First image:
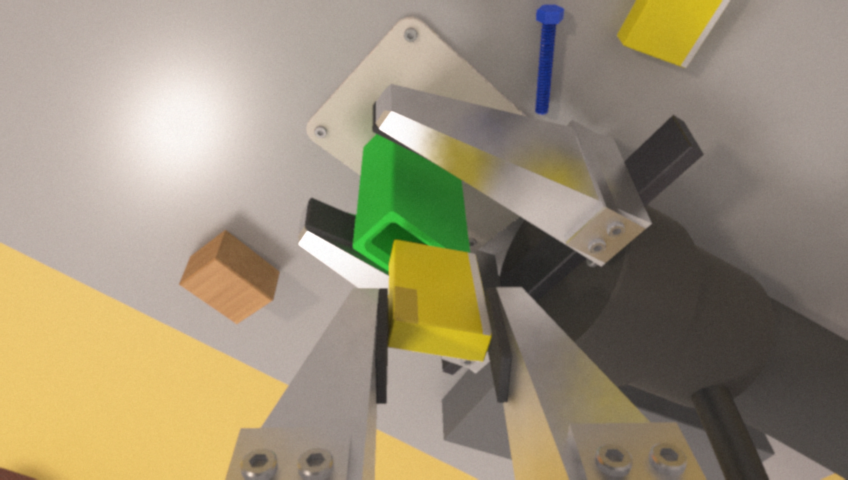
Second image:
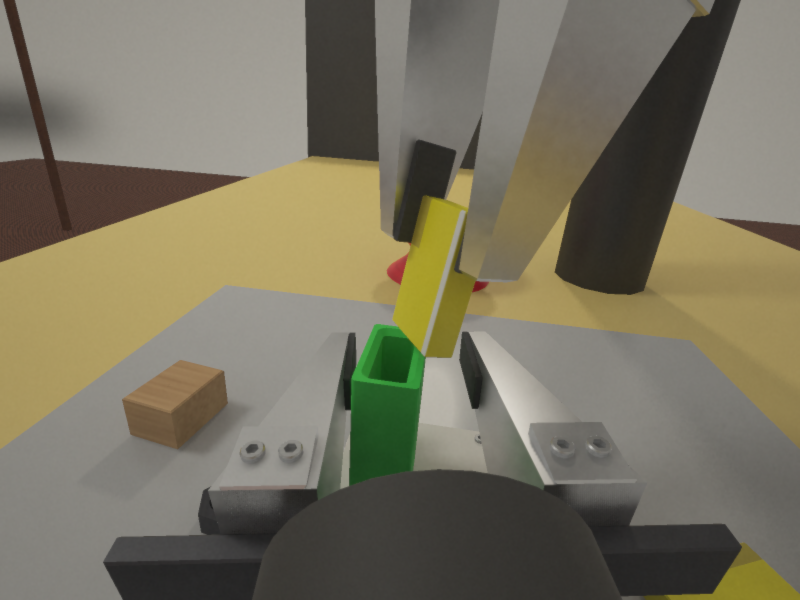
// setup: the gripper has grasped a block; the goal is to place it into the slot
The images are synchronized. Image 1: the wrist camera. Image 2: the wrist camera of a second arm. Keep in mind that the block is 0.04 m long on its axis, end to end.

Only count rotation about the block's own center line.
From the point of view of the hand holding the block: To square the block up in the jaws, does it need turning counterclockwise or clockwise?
counterclockwise
